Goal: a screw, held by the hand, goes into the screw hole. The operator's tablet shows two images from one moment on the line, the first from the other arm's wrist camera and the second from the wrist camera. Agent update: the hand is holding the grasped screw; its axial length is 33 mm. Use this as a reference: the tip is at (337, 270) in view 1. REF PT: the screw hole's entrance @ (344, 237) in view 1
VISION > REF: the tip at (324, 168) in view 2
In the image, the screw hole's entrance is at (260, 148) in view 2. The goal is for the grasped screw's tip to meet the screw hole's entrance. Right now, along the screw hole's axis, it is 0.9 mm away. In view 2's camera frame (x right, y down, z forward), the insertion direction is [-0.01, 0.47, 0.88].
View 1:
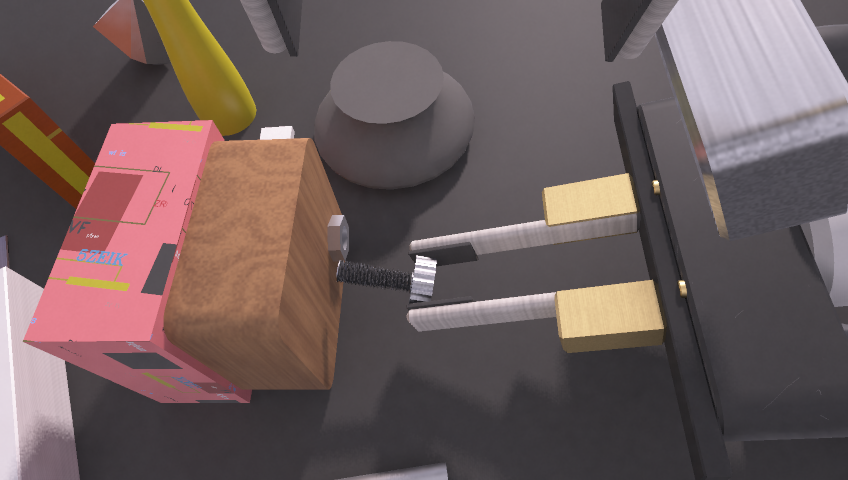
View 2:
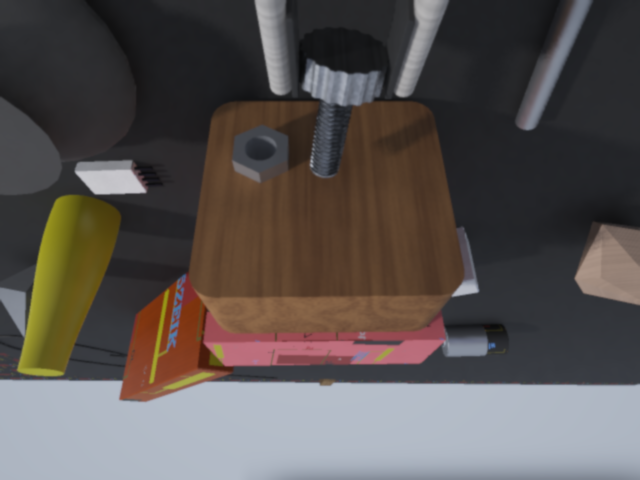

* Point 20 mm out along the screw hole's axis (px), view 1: (397, 236)
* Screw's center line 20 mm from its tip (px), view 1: (395, 280)
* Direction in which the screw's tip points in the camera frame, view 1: [-0.99, -0.16, -0.02]
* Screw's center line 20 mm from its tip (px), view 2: (336, 103)
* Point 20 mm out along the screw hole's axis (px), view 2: (250, 91)
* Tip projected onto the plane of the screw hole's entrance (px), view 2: (324, 170)
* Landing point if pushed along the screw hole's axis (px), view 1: (335, 270)
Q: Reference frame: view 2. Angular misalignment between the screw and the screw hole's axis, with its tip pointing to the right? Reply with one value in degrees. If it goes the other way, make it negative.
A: -7
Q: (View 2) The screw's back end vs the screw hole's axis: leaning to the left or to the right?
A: Right
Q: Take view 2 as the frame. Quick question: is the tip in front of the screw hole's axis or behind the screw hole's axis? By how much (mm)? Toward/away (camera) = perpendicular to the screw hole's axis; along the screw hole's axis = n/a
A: 9.3 mm in front
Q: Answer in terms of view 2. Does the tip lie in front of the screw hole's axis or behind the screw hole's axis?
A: In front
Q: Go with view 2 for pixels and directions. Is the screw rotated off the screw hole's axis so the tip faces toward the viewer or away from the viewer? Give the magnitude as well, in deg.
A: 9° toward
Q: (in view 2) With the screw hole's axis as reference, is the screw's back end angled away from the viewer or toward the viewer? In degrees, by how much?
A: 9° away
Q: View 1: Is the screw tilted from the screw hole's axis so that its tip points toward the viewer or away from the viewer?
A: Toward
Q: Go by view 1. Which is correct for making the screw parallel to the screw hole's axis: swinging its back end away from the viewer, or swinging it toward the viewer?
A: Toward
